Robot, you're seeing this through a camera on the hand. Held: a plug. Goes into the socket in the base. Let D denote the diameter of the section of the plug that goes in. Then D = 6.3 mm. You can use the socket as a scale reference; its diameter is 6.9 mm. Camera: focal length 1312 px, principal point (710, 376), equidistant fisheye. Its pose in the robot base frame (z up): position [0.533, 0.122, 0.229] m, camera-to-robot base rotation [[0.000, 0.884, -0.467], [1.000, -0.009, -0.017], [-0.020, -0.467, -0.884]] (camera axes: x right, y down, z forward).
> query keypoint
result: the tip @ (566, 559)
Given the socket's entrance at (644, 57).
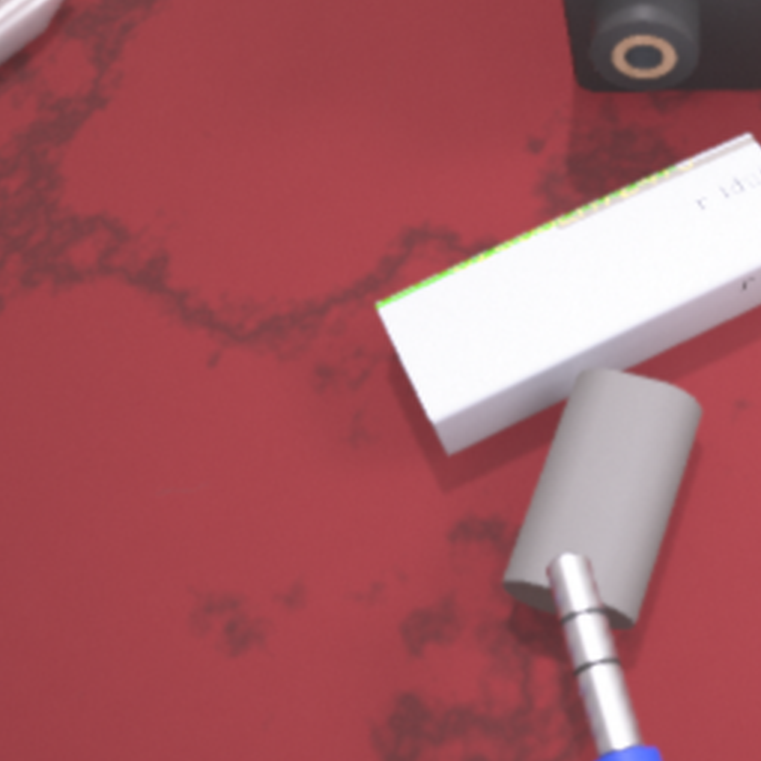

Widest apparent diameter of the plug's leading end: 32 px
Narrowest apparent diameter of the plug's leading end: 13 px
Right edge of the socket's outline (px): (664, 58)
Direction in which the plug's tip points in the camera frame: [-0.29, -0.81, 0.50]
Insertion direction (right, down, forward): [0.00, -0.88, 0.47]
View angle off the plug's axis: 66 degrees
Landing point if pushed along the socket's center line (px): (594, 69)
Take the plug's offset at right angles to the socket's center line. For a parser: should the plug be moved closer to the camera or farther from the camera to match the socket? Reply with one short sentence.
It should be moved closer to the camera.
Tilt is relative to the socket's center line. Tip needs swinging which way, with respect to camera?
Toward the camera.
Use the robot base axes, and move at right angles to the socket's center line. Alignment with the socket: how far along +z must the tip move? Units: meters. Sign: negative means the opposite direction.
0.0029
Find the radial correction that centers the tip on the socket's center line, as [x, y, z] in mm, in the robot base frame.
[0.0, 8.8, 2.9]
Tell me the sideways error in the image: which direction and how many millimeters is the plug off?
Left, 8.4 mm
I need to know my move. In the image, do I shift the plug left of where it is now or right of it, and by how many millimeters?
Right of it, 8.4 mm
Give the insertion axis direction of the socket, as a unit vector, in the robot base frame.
[-1.00, 0.00, 0.00]
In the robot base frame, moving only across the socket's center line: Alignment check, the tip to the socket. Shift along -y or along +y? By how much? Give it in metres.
0.0088 m +y
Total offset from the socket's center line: 0.0092 m
